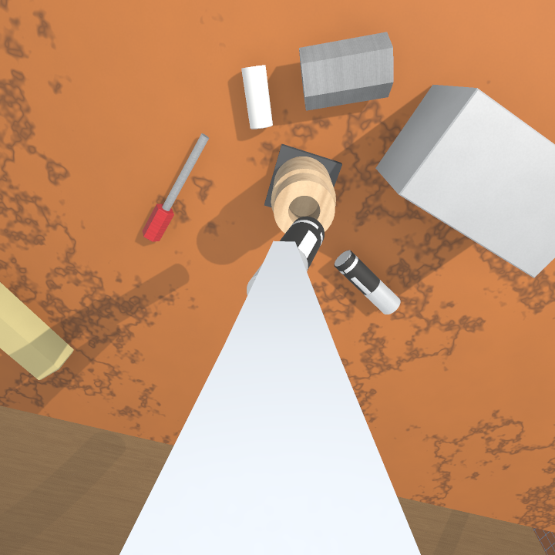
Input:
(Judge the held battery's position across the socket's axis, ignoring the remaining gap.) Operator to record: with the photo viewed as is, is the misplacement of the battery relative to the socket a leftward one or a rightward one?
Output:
Rightward
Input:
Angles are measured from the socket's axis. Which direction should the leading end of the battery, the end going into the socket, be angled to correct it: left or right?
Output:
left
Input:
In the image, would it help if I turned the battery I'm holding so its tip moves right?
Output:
No
